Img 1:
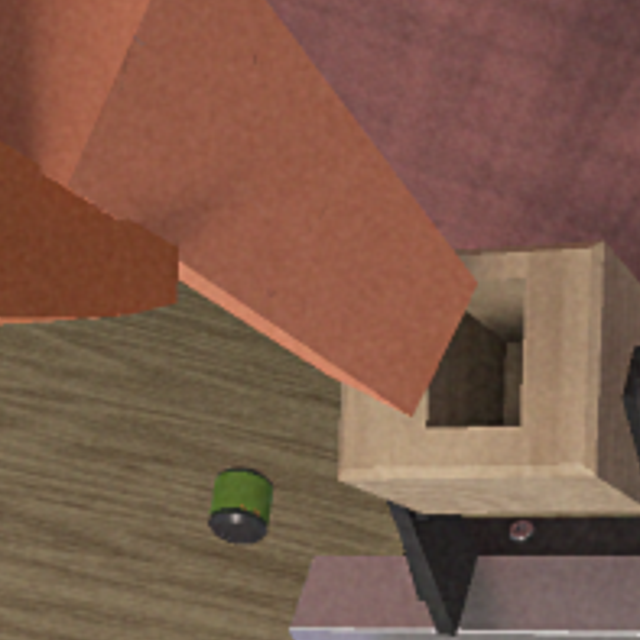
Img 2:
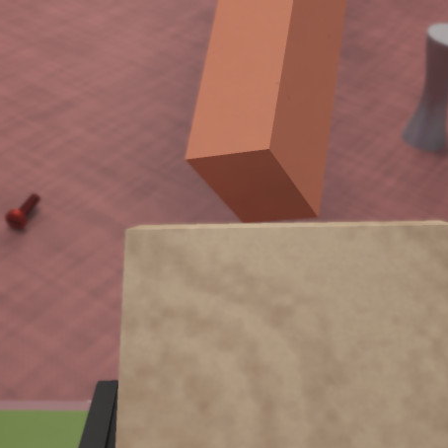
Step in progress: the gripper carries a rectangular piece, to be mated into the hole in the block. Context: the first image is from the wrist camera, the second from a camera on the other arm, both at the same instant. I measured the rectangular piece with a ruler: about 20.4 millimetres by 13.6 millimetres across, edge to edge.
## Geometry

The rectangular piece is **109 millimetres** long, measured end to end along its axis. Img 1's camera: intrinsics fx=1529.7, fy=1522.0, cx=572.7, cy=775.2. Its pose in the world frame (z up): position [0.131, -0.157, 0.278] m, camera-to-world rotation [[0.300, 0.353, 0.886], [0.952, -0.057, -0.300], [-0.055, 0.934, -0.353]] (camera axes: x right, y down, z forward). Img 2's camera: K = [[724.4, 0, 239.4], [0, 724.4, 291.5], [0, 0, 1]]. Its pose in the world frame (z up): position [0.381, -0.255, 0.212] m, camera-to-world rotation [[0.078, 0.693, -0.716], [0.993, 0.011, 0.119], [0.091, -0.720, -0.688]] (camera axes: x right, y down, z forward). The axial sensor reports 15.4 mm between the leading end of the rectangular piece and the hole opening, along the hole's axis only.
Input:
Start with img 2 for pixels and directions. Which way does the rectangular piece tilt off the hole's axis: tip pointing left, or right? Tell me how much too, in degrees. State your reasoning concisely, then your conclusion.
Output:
Tip at (254, 189)
30 mm back along its center line: (280, 35)
If it were straight, that would be at (248, 41)
The difference has a component of 32.0 px right
At about 5.86 px/mm, that's 32.0 / 5.86 = 5.5 mm
Its tail end leans asin(5.5 / 30) = 11° that way, so its tip points left
Answer: 11 degrees left
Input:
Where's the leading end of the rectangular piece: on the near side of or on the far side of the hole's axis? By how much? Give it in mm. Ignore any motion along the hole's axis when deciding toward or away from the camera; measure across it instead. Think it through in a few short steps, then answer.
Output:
Img 2: tip at (254, 189), hole at (293, 279)
Img 1: tip at (401, 329), hole at (475, 353)
Let g be the gap along the axis, d the offset away from img 2's camera, and s the offset to the right in img 2
s ≈ -5.1 mm
In img 2 it looks 14.2 mm out along the axis: 0.9 g - 0.43 d - 0.01 s = 14.2
In img 1 it looks 3.1 mm across the axis (down is positive): -0.86 d - 0.5 s = 3.1
Solving: g = 15.4 mm, d = -0.6 mm
Answer: 0.6 mm to the near side
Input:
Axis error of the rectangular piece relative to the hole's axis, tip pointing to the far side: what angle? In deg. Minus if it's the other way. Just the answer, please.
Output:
3
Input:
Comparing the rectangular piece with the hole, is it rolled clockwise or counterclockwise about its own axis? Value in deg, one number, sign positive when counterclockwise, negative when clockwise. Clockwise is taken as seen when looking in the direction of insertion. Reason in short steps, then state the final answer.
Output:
Across its tip, its midline runs from (216, 193) to (295, 185)
Matched to the hole, that would run from (211, 183) to (298, 196)
So it's rolled about 26° clockwise
Answer: -26
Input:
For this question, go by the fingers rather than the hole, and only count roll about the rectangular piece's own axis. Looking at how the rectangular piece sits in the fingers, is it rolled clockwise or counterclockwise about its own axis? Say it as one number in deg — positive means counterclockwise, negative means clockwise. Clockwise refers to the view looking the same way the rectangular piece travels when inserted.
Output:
-25
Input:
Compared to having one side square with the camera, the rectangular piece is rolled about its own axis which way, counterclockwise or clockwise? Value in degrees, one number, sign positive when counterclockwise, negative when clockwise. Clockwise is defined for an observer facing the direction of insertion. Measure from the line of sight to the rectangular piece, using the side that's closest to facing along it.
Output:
-29
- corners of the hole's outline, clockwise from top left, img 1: (430, 282), (526, 277), (520, 426), (426, 428)
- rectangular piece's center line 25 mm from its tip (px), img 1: (356, 287)
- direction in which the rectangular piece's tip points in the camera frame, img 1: [0.11, -0.09, 0.99]
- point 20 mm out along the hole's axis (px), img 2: (286, 165)
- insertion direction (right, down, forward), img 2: [0.03, 0.91, -0.42]
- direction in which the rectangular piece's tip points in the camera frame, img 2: [-0.15, 0.92, -0.35]
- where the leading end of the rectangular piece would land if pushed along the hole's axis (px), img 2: (258, 279)
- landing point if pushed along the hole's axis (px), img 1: (442, 356)
